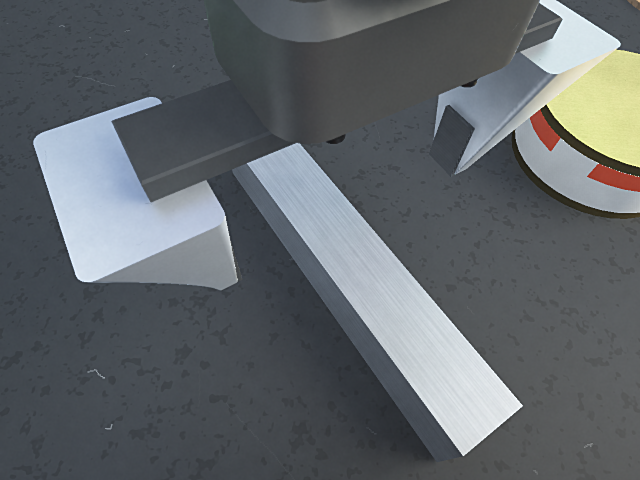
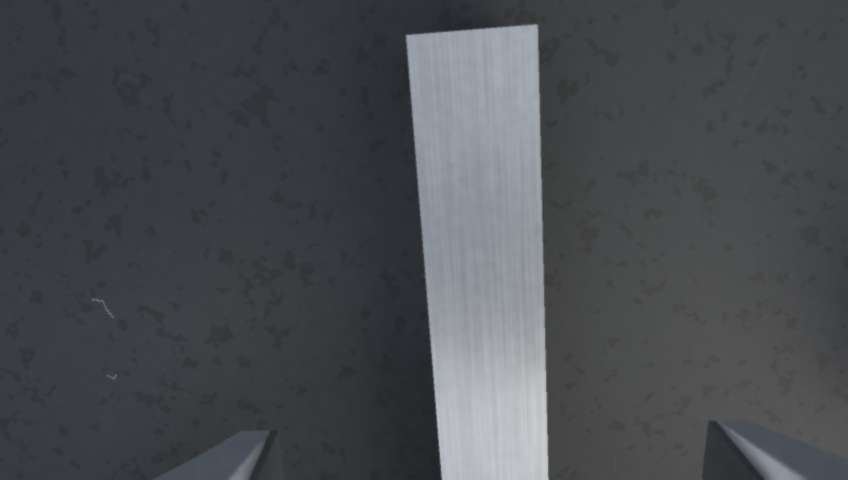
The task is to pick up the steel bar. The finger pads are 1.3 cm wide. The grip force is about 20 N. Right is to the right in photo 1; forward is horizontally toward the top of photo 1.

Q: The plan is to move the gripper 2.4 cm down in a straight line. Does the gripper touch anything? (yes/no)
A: no
